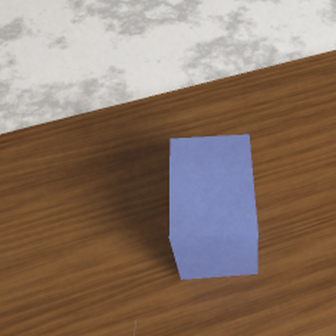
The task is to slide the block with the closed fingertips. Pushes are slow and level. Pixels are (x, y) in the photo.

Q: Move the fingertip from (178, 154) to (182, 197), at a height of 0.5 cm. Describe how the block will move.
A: It slides, and turns counterclockwise by about 15° (seen from above).
